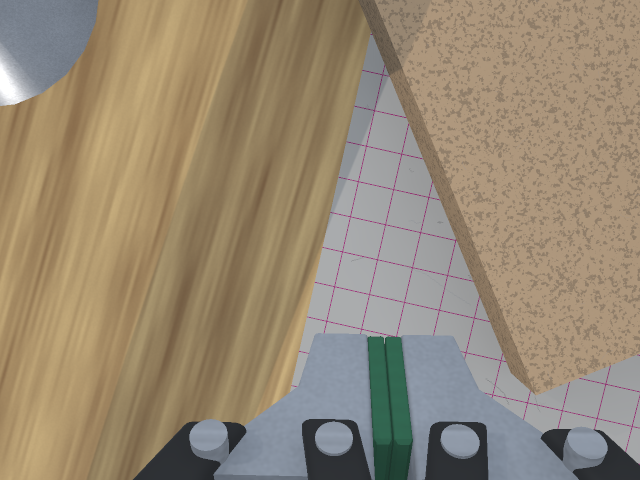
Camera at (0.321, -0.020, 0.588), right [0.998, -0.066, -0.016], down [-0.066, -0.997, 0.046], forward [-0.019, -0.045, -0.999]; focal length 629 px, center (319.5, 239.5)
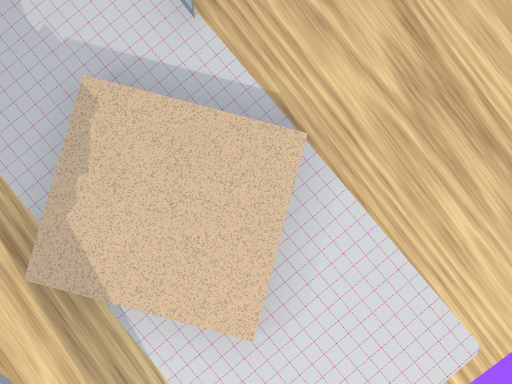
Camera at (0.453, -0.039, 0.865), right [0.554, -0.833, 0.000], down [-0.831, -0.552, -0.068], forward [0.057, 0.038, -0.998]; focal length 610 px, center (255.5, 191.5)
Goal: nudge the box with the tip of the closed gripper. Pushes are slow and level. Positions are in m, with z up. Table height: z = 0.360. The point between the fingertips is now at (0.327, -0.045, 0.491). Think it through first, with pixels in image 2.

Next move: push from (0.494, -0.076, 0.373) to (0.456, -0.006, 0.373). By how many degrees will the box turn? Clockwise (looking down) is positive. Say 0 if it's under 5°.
Center of mass: (169, 206)
Path: (322, 215) to (225, 208)
Looking along the push, its line passes 0.003 m right of the center of mass.
That leaves almost no lever to turn it.
Answer: 0
